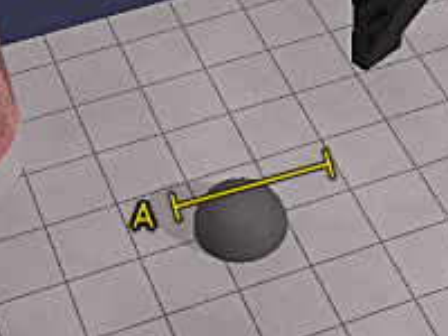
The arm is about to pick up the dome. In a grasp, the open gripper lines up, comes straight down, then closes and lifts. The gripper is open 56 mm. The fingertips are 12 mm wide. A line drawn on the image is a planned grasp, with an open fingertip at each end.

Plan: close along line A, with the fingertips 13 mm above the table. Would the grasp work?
No
